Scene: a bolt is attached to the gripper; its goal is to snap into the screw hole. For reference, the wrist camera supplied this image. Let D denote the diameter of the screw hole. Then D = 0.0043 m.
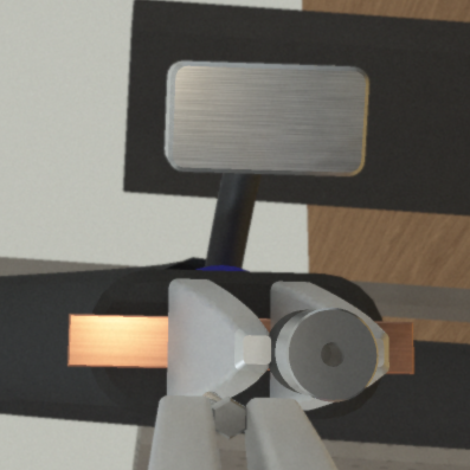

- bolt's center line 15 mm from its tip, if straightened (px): (221, 408)
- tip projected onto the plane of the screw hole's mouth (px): (193, 390)
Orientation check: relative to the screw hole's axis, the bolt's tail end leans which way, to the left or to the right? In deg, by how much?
right, 2°
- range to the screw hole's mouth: 18.8 cm
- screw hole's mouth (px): (332, 354)
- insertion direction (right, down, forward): [-0.04, 0.15, 0.99]
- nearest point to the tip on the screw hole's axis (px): (374, 358)
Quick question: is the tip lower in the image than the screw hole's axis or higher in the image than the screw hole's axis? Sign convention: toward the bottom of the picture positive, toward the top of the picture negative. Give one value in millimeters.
6.1
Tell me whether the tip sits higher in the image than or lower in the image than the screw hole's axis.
lower
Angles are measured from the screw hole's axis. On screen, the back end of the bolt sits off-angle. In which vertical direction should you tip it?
Up
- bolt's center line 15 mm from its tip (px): (226, 415)
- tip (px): (210, 401)
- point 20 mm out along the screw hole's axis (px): (360, 357)
